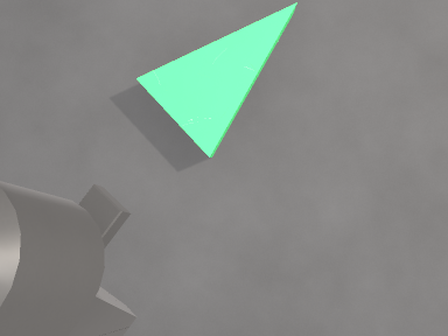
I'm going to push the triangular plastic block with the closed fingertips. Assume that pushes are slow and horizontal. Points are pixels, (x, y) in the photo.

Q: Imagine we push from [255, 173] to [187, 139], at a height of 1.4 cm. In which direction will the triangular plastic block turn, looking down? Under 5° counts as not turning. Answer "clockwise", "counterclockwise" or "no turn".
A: clockwise
